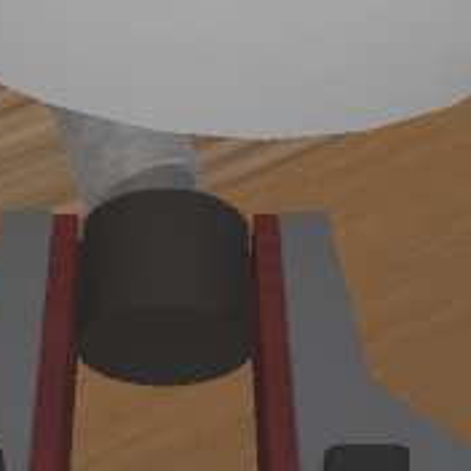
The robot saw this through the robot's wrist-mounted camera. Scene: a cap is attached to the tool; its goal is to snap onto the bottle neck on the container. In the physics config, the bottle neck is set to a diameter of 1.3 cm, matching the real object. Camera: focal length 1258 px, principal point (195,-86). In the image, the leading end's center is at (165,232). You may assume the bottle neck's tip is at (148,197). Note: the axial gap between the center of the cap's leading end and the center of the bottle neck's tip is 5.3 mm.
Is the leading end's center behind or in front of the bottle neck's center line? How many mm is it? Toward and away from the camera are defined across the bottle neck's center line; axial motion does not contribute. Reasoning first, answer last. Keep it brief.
Leading end at (165,232), bottle neck at (148,197)
Gap along the axis ≈ 5.3 mm
Pushed straight on, it lands at (148,189)
Its miss has a component of 7.6 px toward the viewer
Scale that way ≈ 4.29 px/mm
Offset = 7.6 / 4.29 = 1.8 mm
So: 1.8 mm in front
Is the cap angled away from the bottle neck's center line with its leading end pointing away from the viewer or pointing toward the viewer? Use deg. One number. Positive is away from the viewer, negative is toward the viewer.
7
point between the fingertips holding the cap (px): (165,252)
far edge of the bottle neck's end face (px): (158,221)
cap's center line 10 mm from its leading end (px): (165,323)
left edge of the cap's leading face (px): (84,241)
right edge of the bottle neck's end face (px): (204,173)
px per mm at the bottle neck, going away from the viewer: 4.2
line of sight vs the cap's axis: 60 deg
